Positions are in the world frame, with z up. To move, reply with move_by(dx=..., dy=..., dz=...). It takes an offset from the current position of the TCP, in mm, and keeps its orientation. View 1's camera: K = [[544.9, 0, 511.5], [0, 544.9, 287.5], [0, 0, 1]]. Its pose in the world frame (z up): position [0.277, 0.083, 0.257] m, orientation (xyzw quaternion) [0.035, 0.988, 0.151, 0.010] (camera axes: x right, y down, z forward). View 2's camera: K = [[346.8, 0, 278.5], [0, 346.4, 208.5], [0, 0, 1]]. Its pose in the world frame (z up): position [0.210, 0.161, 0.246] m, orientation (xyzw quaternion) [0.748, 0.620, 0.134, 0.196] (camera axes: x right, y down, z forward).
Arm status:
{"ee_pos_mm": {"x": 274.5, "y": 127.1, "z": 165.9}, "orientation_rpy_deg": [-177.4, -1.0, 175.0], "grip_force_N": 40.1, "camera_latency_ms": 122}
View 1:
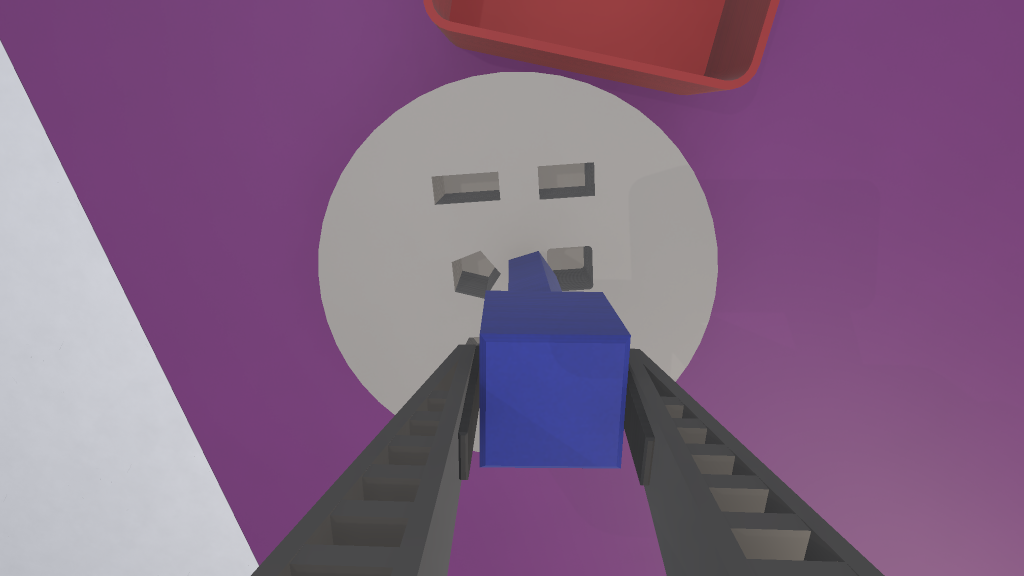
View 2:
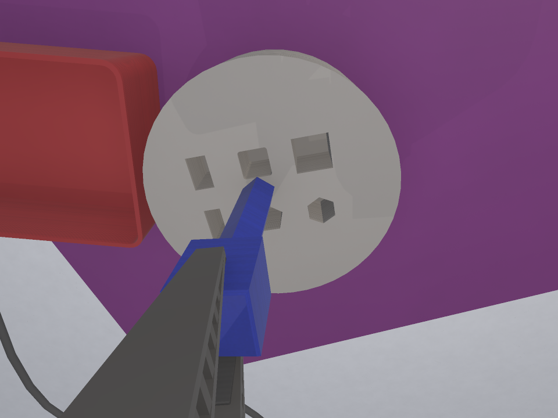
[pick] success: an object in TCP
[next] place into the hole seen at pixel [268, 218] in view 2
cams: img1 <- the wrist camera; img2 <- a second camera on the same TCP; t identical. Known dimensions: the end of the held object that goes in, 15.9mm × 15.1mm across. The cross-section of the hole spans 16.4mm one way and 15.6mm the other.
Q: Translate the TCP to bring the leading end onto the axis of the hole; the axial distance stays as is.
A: move_by(dx=17.9, dy=0.3, dz=0.0)
